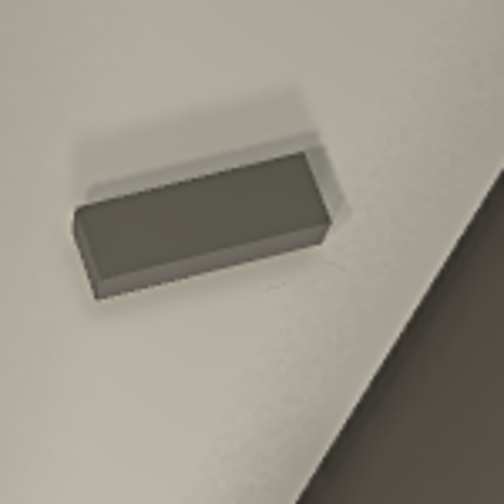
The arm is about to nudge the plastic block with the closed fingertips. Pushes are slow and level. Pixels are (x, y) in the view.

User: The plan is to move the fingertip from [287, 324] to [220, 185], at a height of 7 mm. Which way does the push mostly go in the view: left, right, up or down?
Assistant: up

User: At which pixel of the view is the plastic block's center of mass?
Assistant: [199, 226]

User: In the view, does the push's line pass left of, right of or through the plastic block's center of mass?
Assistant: Right of it

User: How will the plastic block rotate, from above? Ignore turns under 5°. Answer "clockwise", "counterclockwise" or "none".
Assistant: counterclockwise
